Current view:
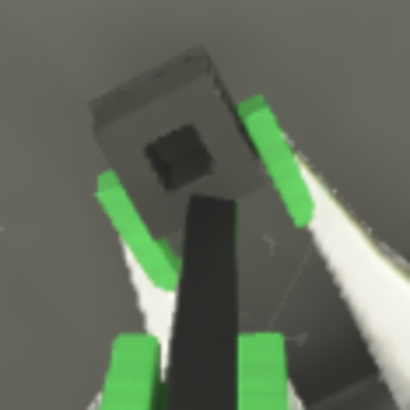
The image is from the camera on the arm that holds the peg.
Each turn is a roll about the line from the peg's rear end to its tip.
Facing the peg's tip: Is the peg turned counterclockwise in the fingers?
yes

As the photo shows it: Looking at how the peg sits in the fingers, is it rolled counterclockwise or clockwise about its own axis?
clockwise

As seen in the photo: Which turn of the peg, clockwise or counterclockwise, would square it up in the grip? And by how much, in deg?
12 degrees counterclockwise
